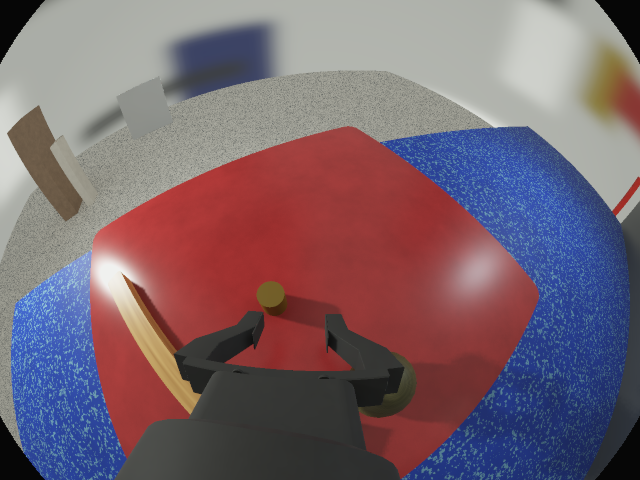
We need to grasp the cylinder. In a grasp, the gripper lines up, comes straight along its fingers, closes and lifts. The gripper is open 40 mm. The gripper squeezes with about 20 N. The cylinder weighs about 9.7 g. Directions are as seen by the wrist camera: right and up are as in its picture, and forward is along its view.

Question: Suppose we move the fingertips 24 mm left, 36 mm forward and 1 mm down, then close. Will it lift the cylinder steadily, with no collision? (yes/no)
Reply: no

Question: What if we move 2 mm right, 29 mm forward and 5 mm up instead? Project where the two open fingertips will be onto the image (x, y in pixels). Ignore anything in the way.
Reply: (275, 301) and (326, 302)

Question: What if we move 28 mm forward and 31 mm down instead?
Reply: (274, 342) and (323, 344)
